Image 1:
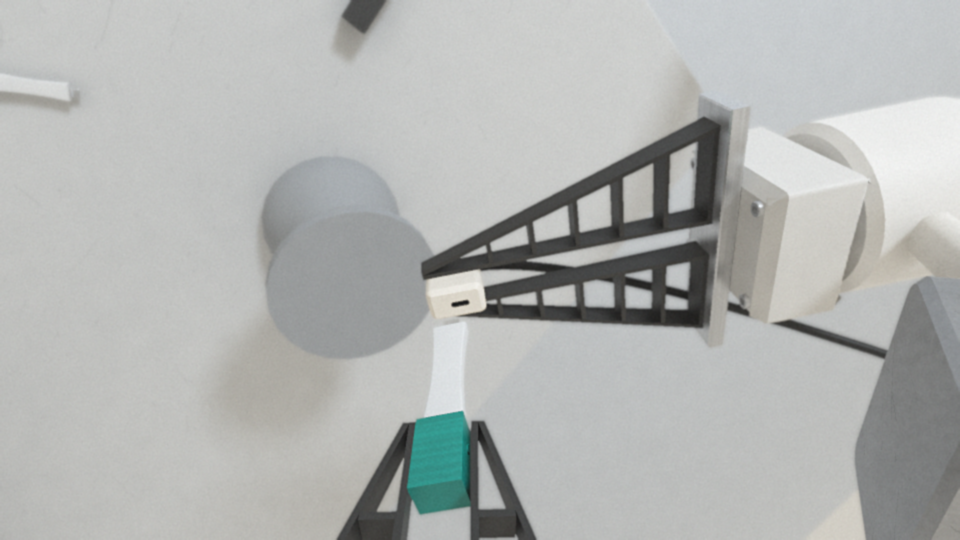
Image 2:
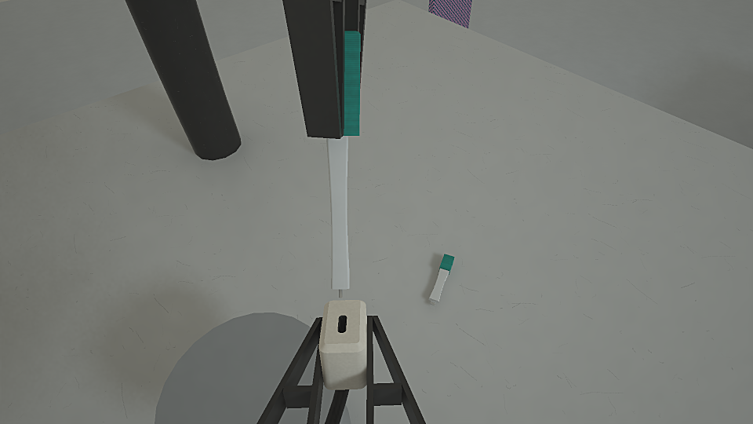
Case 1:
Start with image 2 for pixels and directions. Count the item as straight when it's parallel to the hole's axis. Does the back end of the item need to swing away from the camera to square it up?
No
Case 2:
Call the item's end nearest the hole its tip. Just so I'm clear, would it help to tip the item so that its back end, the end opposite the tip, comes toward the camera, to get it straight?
Yes
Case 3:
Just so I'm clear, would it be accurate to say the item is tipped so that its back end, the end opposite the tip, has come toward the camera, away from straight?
No
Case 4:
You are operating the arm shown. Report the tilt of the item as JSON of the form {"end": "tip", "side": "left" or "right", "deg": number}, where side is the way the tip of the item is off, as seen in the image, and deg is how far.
{"end": "tip", "side": "left", "deg": 3}
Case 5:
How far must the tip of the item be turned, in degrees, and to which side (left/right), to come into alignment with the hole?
3 degrees, right
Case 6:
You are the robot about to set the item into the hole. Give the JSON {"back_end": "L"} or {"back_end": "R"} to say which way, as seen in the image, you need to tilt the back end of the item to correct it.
{"back_end": "L"}
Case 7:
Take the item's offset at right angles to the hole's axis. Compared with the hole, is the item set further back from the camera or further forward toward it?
Further back
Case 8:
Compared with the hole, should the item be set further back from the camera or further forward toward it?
Further forward
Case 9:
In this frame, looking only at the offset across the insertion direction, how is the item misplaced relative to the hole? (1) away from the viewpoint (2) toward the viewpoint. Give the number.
1
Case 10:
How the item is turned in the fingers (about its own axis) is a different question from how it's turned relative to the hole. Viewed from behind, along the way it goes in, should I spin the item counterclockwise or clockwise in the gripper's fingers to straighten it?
clockwise
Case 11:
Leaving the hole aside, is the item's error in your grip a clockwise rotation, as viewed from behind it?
No
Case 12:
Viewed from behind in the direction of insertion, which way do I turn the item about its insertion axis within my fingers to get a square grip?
Clockwise
